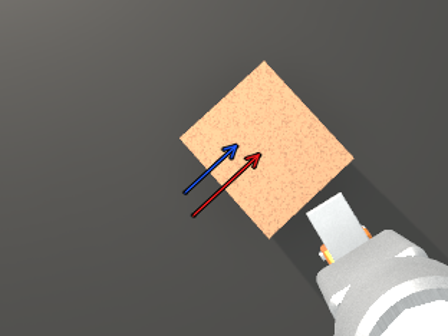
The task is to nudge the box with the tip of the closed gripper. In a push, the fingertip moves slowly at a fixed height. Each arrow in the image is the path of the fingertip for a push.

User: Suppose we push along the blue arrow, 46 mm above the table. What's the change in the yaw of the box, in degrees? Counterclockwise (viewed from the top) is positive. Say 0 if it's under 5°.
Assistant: -11
